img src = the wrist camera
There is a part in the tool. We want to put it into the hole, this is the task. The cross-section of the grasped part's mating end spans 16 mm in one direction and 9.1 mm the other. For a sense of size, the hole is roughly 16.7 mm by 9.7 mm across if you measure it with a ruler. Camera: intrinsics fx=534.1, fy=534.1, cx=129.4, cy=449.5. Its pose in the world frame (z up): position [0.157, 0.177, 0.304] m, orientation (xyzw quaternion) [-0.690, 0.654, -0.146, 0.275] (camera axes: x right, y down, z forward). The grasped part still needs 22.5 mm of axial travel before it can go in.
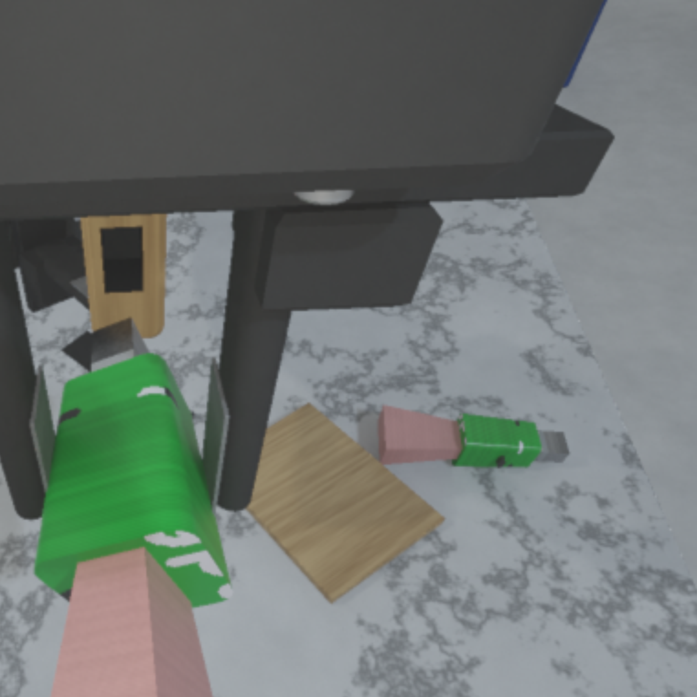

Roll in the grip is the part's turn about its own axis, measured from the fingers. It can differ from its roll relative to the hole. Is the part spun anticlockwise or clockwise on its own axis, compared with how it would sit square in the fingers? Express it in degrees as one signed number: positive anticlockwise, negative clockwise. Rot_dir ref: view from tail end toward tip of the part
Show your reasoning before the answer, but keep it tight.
Across its tip, its midline runs from (108, 355) to (144, 342)
Square in the fingers, that would run from (107, 350) to (146, 348)
So it's rolled about 21° anticlockwise
Final answer: 21

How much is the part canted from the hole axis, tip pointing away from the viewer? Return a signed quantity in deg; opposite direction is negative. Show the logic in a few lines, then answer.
If it were straight, the part would be seen about 38° from end-on
It's seen about 40° from end-on
Its tail end leans 40 - 38 = 2° away from the viewer, so its tip points toward the viewer
Final answer: -2

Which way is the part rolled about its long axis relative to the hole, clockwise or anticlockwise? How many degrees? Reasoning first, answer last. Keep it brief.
Across its tip, its midline runs from (108, 355) to (144, 342)
Matched to the hole, that would run from (107, 350) to (146, 348)
So it's rolled about 21° anticlockwise
Final answer: Anticlockwise, 21°

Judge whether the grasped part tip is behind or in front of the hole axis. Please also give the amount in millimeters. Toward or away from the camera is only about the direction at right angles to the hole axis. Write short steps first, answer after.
Tip at (126, 349), hole at (122, 261)
Gap along the axis ≈ 22.5 mm
Pushed straight in, it lands at (124, 293)
Its miss has a component of 32.0 px away from the viewer
Scale that way ≈ 3.72 px/mm
Offset = 32.0 / 3.72 = 8.6 mm
Final answer: Behind, 8.6 mm

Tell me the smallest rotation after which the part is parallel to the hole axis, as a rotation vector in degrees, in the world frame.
[0, 3, 0]

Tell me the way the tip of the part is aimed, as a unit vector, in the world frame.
[0.99, 0.15, -0.06]

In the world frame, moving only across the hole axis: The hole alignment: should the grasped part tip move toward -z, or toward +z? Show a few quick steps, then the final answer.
Move to the right ≈ 0.0 mm, along [0.14, -0.98, -0.13]
Move away from the viewer ≈ -8.6 mm, along [-0.12, 0.11, -0.99]
z: 0.0 × -0.13 + -8.6 × -0.99 = 8.5 mm
Final answer: +z

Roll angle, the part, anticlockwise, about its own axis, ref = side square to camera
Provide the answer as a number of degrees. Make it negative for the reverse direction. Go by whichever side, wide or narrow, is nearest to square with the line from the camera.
21

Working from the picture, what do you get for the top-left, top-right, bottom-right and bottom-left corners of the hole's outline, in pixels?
(99, 227), (142, 226), (143, 291), (104, 293)

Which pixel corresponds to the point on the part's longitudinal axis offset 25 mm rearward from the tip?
(130, 434)

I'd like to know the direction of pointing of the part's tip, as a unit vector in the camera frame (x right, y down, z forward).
[-0.04, -0.78, 0.63]

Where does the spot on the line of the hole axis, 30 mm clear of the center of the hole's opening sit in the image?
(125, 338)

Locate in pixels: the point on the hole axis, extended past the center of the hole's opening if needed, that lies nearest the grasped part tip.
(125, 316)

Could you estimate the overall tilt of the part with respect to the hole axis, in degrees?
3°

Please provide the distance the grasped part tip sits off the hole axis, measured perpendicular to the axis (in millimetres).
8.6 mm
